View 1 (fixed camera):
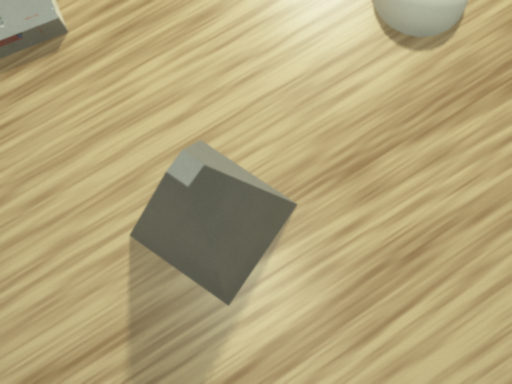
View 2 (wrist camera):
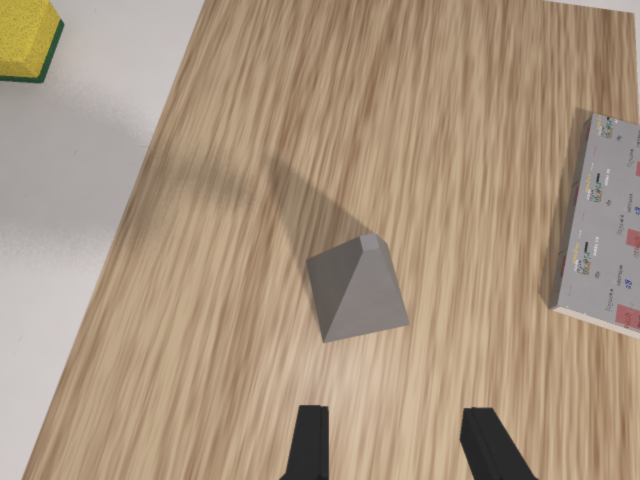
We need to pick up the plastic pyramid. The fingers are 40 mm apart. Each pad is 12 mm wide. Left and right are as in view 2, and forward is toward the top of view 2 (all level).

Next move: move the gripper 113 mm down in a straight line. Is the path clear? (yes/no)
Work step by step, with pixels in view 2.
Path of the gripper's tip: (394, 422) to (364, 419)
Height above the table: 150 mm to 37 mm
Nothing is in the way.
Answer: yes
